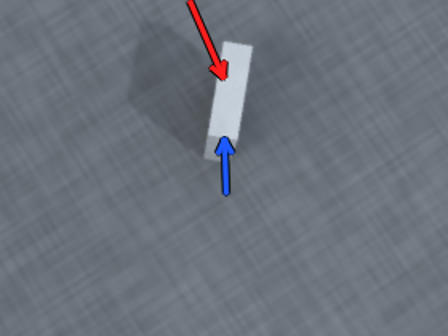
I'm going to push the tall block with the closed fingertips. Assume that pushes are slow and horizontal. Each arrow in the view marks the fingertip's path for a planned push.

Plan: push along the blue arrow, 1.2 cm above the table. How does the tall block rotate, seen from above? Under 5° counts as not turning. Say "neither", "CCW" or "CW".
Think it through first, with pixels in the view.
The push goes from [226, 193] to [224, 139].
In the view, it goes mostly up.
The center of mass is at [226, 106]. Projected to the push's height, it's at [224, 115].
The push's line passes through the center of mass.
Pushing up, through the center of mass, slides it with almost no turn.
Answer: neither
